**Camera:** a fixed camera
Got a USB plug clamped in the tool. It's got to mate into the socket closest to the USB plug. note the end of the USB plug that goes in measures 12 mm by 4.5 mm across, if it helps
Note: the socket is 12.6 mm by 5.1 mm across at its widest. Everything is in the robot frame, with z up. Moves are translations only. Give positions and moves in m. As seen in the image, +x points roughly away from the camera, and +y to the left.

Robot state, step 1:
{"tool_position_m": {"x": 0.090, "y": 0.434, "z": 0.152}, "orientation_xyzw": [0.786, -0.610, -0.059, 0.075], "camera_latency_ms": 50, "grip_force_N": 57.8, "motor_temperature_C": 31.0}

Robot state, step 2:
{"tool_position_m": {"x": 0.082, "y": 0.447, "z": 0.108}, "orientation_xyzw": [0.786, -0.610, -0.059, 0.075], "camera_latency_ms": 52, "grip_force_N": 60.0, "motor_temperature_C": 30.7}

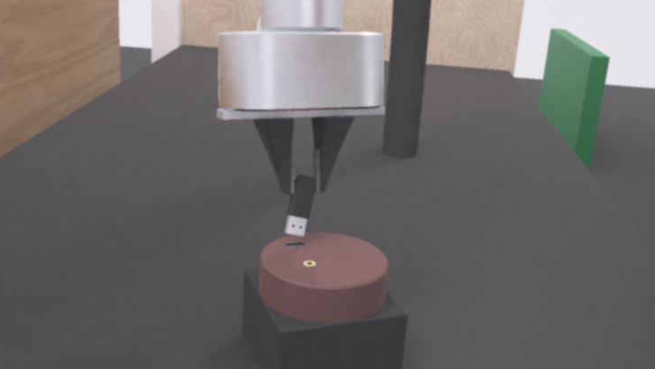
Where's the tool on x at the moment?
0.082
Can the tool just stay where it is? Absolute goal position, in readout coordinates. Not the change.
{"x": 0.082, "y": 0.447, "z": 0.108}
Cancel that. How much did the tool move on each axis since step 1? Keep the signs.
{"x": -0.008, "y": 0.013, "z": -0.044}
